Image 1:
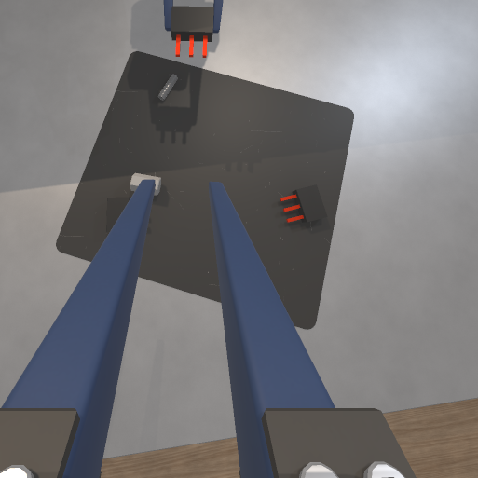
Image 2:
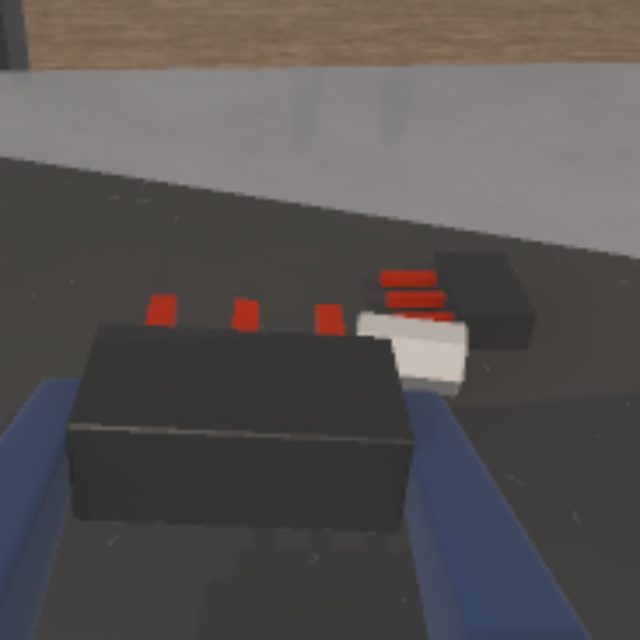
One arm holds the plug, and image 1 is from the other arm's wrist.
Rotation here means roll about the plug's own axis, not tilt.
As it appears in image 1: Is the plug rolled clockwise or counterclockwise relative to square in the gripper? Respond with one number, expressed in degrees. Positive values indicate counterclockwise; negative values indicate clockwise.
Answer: 1
